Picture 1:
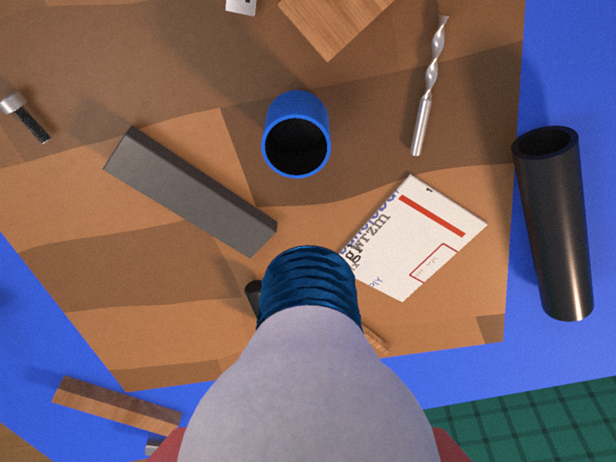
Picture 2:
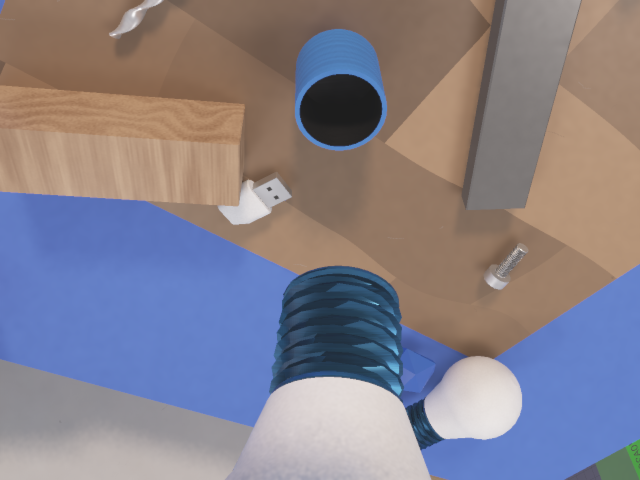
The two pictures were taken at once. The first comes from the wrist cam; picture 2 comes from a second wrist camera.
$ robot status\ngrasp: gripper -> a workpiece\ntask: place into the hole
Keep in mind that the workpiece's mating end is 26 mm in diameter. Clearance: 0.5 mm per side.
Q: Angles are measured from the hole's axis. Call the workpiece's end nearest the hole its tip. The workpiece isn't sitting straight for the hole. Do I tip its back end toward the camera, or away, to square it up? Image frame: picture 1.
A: Away

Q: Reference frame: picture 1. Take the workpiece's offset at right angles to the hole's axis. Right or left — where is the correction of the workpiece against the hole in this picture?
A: Left

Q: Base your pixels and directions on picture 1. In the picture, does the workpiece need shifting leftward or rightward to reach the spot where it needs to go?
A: It needs shifting leftward.
